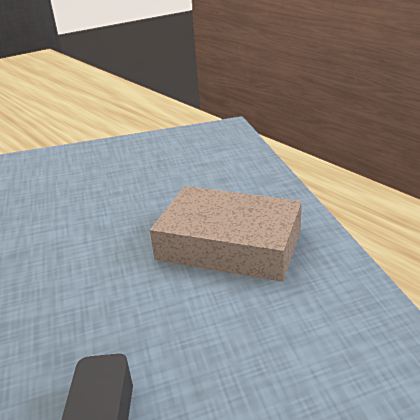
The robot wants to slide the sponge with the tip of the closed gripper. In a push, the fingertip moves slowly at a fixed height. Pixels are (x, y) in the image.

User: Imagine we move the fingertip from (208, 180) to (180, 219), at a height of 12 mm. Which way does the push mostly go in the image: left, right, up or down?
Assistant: down

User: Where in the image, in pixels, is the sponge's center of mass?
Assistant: (229, 229)

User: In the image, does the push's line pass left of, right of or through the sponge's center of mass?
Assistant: Left of it

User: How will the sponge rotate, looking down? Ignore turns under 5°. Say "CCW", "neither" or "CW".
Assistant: CCW
